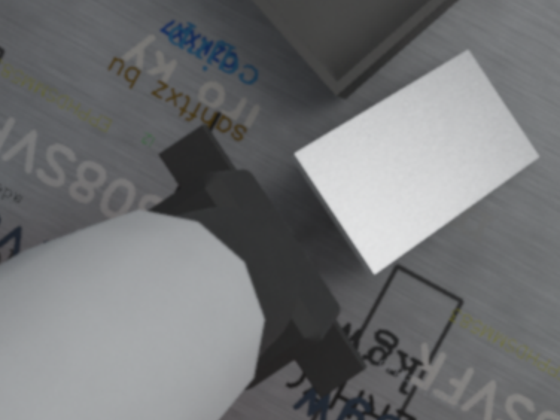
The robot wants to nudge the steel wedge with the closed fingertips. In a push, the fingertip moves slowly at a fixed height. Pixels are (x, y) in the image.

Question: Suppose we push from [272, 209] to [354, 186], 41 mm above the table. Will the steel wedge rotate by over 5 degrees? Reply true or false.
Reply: false
